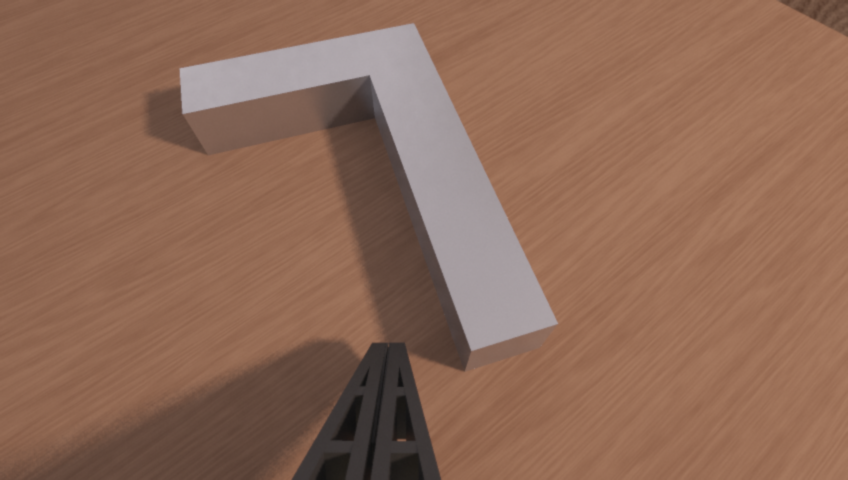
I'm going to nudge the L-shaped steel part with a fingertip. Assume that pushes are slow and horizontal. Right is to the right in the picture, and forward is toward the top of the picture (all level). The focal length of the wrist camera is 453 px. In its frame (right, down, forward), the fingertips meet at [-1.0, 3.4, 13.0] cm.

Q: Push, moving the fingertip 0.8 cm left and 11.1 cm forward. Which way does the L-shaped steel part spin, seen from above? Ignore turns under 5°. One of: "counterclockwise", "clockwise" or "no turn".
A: no turn

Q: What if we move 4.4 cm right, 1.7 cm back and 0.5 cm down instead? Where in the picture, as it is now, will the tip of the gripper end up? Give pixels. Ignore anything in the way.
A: [544, 421]

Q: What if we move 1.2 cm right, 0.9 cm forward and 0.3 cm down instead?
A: [431, 329]
